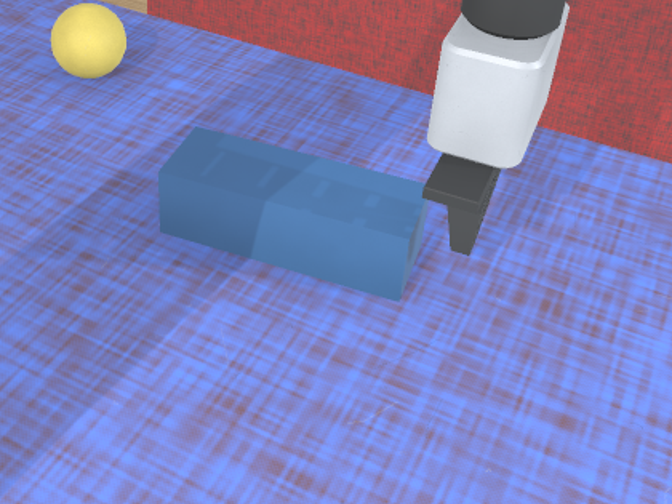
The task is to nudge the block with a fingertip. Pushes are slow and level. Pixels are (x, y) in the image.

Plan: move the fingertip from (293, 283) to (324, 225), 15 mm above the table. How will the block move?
It slides, and turns counterclockwise by about 30° (seen from above).
